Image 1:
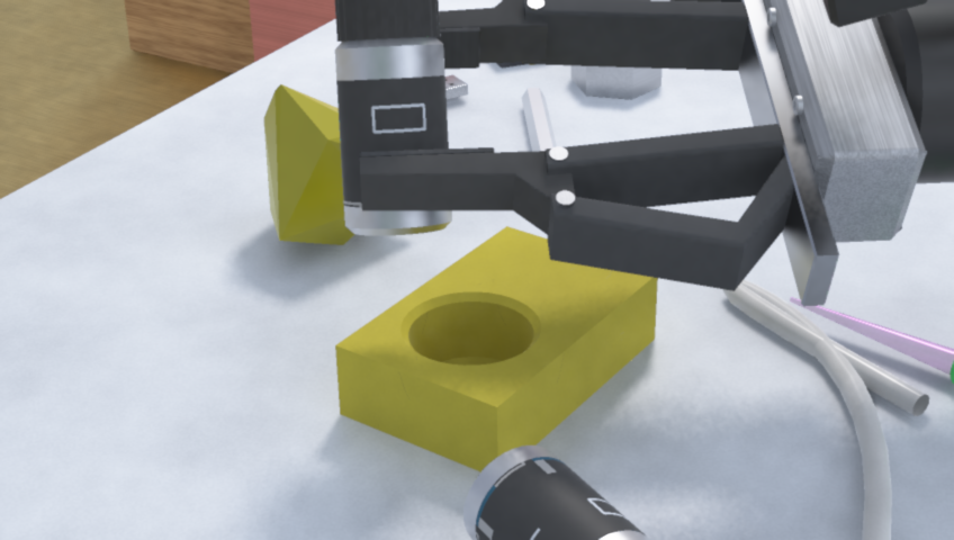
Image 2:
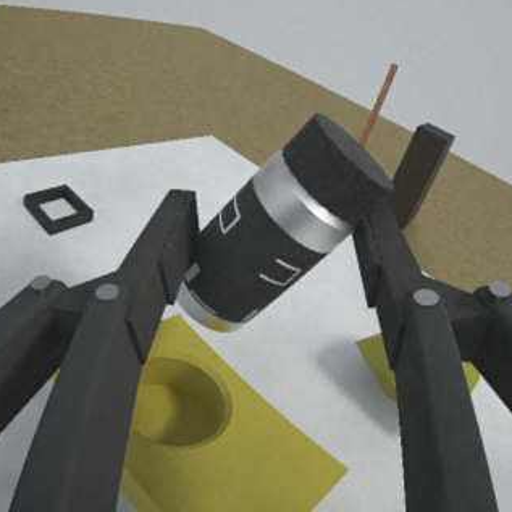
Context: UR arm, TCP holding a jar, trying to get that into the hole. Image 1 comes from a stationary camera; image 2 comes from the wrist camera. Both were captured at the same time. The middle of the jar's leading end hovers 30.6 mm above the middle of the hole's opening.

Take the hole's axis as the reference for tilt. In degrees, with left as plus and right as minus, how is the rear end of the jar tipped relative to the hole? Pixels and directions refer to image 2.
-21.7°
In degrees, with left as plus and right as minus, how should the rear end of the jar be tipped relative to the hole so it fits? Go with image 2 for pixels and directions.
+21.7°
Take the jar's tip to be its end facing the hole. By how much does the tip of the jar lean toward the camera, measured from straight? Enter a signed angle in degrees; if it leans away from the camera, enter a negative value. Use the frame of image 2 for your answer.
1.6°
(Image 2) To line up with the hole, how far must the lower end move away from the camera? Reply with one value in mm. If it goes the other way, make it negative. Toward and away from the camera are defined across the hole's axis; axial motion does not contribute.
-18.4
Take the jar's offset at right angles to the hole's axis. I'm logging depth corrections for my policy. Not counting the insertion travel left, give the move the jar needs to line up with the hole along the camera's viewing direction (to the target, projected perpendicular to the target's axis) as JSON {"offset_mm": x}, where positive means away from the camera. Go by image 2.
{"offset_mm": -18.4}
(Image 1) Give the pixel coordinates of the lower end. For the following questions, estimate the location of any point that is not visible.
(399, 230)
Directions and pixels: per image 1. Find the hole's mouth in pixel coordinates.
(471, 327)
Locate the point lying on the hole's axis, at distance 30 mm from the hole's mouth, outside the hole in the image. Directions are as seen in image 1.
(469, 230)
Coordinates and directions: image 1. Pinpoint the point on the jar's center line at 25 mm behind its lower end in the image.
(394, 135)
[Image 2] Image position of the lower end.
(205, 295)
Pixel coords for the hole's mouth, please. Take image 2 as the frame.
(172, 396)
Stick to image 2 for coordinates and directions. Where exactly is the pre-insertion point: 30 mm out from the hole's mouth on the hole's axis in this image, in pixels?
(191, 340)
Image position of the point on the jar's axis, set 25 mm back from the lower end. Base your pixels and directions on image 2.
(258, 245)
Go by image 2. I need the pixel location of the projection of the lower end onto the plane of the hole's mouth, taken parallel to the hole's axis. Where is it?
(185, 354)
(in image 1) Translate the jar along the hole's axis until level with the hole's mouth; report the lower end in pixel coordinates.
(403, 329)
